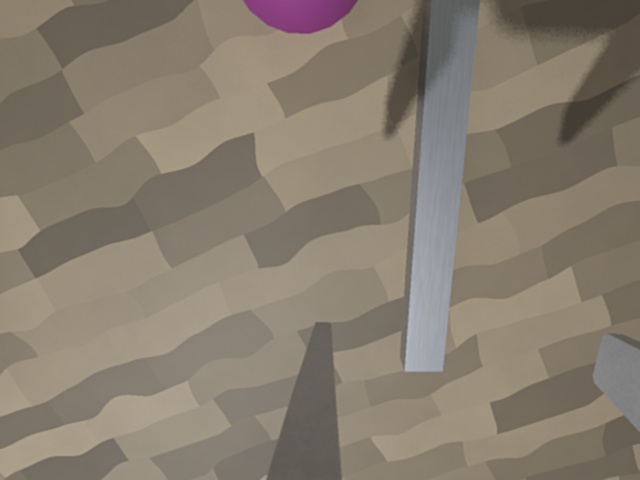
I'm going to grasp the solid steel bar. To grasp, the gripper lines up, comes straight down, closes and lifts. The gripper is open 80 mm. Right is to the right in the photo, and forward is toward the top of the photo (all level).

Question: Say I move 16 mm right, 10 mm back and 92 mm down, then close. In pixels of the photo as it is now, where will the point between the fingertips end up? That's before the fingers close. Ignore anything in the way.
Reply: (430, 276)

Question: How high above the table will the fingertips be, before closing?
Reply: 8 mm

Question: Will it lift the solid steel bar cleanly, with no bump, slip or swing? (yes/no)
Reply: yes

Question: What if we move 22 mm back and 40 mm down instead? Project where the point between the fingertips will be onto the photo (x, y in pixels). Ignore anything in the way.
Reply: (423, 346)

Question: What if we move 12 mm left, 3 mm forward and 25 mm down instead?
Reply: (406, 305)

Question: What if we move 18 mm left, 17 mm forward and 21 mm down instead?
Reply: (392, 273)
